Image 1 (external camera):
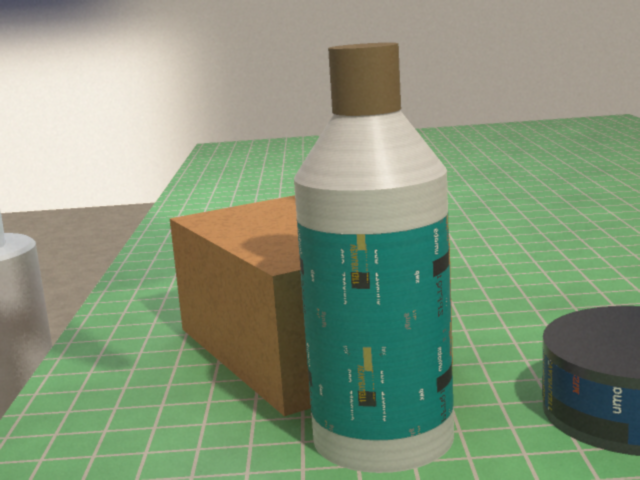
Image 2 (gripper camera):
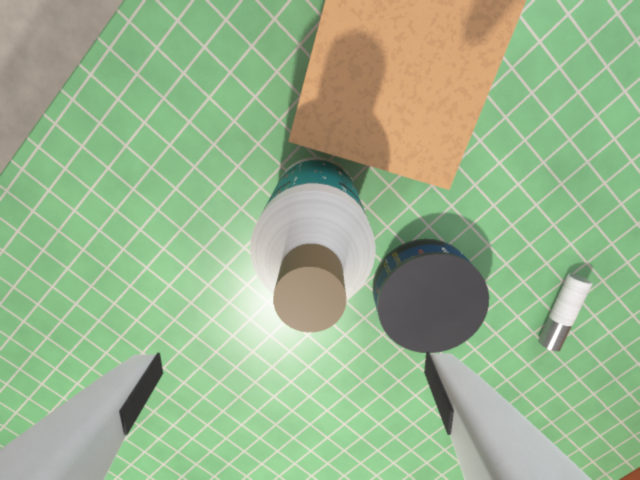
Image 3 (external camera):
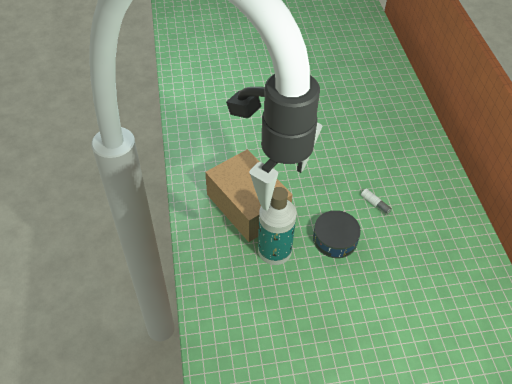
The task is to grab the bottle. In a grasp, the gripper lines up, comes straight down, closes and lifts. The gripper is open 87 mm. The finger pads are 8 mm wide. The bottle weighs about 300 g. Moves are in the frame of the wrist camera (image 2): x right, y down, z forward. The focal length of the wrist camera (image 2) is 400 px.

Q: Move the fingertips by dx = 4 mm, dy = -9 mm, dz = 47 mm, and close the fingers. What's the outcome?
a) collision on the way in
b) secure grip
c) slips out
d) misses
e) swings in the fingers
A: c

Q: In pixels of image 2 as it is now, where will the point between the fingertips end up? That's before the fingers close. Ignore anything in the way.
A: (308, 310)

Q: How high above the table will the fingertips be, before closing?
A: 149 mm

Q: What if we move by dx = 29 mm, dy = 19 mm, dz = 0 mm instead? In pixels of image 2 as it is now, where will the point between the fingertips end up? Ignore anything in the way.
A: (379, 421)

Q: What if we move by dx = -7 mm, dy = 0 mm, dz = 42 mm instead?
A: (283, 332)

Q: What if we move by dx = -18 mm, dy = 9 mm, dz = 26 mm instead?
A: (253, 365)
